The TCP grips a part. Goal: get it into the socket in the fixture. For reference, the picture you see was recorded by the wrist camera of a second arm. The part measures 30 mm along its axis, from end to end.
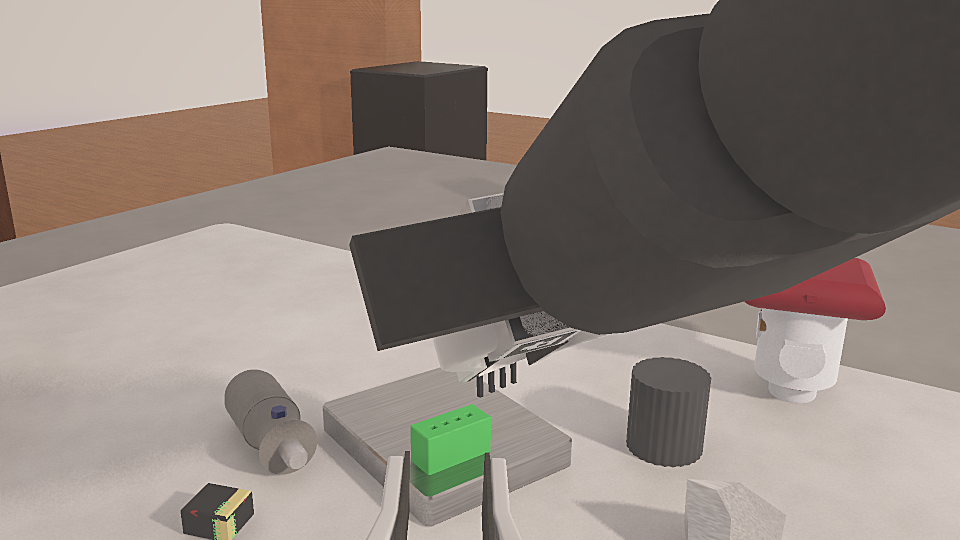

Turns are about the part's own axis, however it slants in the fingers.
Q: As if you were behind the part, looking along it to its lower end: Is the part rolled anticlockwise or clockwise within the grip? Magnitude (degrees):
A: 20° anticlockwise

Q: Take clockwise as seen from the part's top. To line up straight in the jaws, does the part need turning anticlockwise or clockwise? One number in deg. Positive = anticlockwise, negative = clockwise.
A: -20

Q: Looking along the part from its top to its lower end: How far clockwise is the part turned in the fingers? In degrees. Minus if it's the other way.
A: -20
